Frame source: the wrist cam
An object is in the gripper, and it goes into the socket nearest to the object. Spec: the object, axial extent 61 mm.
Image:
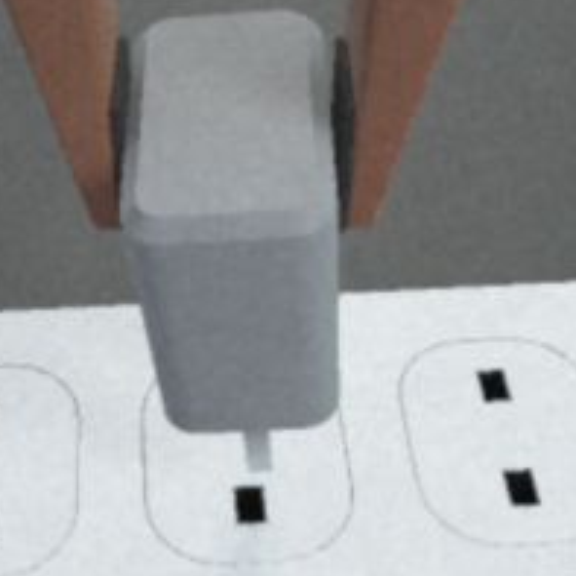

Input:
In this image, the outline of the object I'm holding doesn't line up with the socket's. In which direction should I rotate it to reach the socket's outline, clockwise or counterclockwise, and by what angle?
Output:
Counterclockwise, 4.0°.

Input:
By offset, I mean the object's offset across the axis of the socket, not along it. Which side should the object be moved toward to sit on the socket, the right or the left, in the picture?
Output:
left

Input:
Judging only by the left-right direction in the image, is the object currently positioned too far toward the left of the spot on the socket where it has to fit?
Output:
No

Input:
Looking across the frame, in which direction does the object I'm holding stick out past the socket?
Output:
To the right.

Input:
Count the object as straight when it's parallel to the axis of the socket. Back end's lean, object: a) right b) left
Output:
b
